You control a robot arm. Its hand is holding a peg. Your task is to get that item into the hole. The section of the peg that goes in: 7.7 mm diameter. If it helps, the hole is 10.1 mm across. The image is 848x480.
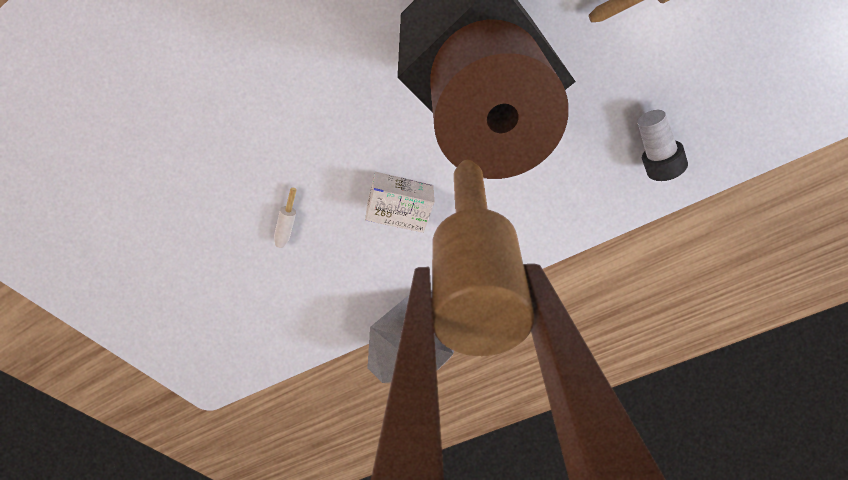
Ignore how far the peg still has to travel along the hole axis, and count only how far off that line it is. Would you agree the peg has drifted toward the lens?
Yes
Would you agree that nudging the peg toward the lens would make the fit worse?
Yes
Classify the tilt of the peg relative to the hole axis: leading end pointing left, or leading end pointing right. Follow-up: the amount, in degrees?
2 deg right
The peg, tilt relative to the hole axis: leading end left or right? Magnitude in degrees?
2 deg right
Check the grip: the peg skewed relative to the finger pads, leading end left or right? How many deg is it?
3 deg right
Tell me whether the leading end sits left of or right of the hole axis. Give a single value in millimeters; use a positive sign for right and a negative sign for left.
-13.3
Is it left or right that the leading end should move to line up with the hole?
right
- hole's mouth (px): x=502, y=118
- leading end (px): x=467, y=166
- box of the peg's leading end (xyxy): [459, 159, 474, 173]
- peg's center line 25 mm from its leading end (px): x=472, y=221
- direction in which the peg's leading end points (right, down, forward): [0.02, -0.62, 0.79]
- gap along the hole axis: 29.9 mm
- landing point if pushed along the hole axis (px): x=458, y=118
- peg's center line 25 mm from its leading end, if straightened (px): x=476, y=221
